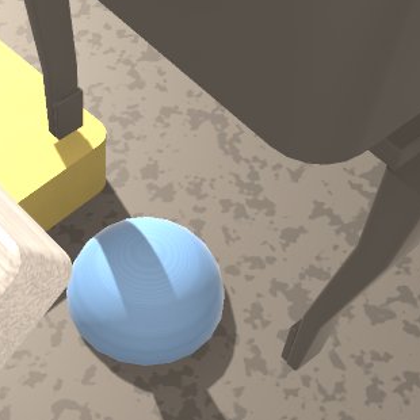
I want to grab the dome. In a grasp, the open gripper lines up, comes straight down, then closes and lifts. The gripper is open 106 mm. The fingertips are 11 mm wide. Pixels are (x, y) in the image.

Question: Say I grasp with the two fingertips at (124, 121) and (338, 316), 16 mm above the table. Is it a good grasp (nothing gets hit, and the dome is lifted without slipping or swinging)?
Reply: No.
